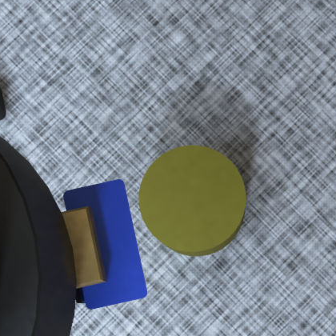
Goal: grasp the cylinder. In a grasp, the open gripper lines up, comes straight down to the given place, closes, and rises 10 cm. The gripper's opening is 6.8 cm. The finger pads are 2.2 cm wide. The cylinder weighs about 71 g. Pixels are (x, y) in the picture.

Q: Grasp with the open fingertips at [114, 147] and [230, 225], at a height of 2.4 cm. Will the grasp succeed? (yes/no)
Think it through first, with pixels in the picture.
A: Way in: a finger hits the cylinder at [243, 204].
Answer: no
